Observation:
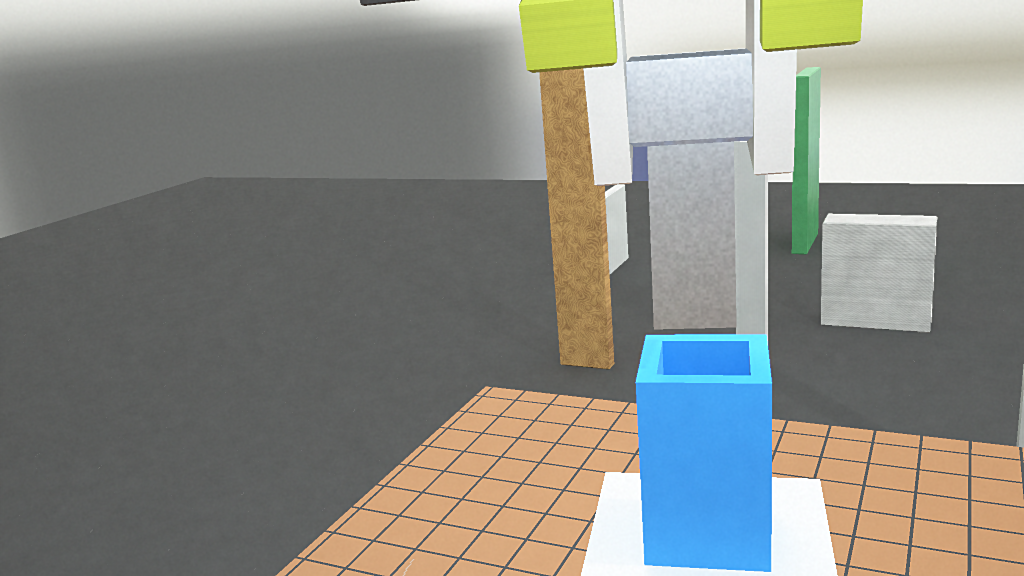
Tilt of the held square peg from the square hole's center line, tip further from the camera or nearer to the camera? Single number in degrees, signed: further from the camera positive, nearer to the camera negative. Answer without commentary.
-4.2
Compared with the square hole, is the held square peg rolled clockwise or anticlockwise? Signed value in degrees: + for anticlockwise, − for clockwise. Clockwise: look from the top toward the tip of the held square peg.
+3.8
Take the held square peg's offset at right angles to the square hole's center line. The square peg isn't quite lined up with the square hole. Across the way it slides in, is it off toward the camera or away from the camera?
away
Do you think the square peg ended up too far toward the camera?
No
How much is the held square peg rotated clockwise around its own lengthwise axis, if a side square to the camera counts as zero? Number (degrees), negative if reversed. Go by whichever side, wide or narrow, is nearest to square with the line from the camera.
-1.5
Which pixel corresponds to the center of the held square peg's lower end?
(693, 317)
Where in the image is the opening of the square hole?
(704, 357)
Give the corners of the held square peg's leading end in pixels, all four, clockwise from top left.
(654, 308), (730, 306), (736, 327), (653, 329)
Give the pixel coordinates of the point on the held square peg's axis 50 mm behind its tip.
(688, 103)
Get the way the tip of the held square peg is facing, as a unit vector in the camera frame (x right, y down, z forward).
[0.07, 0.97, 0.24]
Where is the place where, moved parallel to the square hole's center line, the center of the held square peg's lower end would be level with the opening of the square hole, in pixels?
(694, 354)
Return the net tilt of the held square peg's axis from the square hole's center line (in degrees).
4.2 degrees
